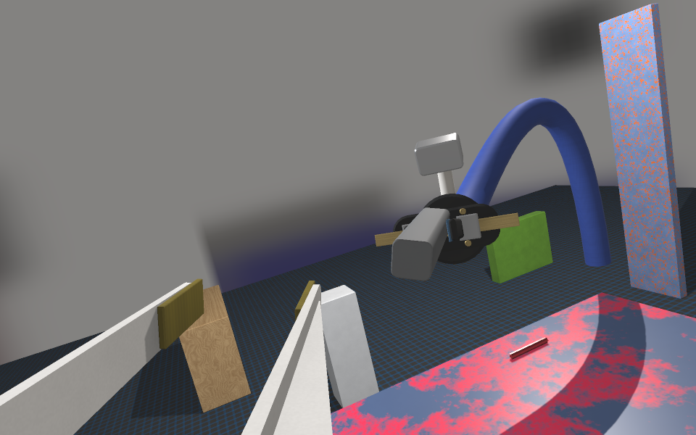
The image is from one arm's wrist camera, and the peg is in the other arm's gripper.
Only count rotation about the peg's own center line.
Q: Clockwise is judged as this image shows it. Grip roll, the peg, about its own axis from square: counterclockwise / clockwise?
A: Clockwise
